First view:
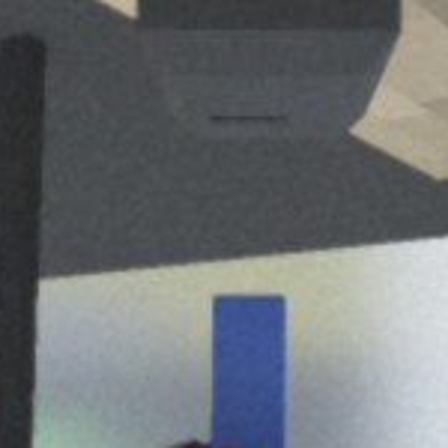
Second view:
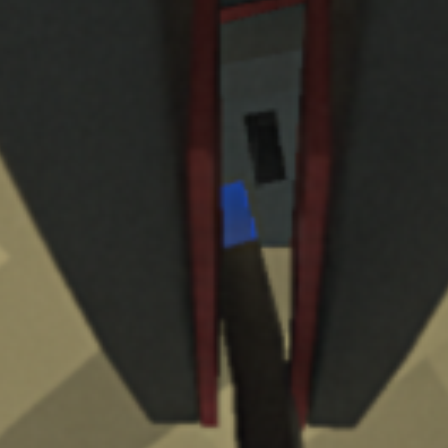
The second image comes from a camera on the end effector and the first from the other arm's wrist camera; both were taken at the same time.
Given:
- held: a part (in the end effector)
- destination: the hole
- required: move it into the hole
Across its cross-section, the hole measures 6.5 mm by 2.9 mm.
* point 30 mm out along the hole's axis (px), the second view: (260, 294)
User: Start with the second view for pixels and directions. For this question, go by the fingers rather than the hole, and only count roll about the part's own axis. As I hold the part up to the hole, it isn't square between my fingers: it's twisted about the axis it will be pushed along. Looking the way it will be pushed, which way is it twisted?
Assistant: Counterclockwise
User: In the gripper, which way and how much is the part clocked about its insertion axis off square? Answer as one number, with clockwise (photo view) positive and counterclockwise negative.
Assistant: -16°
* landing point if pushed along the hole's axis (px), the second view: (242, 153)
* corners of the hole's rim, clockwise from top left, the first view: (208, 116), (289, 116), (288, 122), (210, 122)
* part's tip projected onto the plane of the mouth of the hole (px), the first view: (250, 124)
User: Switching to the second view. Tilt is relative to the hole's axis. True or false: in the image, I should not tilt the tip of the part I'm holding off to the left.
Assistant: True
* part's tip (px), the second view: (238, 216)
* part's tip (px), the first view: (250, 295)
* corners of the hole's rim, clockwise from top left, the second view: (243, 116), (274, 110), (286, 181), (256, 186)
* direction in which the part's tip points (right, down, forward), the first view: [0.00, -0.99, 0.17]
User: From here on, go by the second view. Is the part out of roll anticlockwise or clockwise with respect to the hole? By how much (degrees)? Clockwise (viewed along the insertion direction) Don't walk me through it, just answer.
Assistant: 4° anticlockwise
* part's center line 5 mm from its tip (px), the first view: (249, 356)
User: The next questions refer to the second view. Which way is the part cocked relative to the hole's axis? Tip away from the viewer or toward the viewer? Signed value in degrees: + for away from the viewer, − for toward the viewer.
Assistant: 1
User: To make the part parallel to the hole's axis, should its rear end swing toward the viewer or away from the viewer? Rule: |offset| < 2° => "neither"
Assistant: neither
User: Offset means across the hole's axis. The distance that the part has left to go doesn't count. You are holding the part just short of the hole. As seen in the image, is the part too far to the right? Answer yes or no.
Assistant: No
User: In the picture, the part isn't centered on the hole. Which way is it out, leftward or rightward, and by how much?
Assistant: Leftward, 2.1 mm
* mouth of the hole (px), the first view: (249, 119)
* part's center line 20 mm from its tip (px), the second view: (253, 320)
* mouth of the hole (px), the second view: (265, 149)
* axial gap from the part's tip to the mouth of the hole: 14.3 mm
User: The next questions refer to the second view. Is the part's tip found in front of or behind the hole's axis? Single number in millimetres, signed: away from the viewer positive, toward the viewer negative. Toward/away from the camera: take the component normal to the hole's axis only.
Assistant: 0.6
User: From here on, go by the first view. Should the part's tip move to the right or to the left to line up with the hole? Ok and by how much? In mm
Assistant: 0.1 mm left
